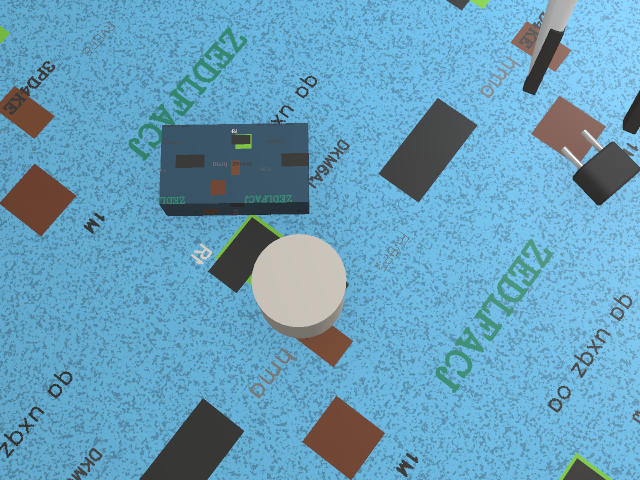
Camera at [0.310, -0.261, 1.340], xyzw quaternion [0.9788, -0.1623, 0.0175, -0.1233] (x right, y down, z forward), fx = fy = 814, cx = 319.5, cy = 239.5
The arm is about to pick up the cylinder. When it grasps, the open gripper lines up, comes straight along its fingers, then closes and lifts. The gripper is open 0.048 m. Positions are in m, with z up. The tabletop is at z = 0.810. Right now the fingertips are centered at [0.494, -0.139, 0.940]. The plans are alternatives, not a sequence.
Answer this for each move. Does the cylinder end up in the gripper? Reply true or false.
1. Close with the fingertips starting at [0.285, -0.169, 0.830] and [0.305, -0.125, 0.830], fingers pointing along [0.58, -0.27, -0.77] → false
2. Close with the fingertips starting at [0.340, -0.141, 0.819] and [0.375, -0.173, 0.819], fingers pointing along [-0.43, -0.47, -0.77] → false
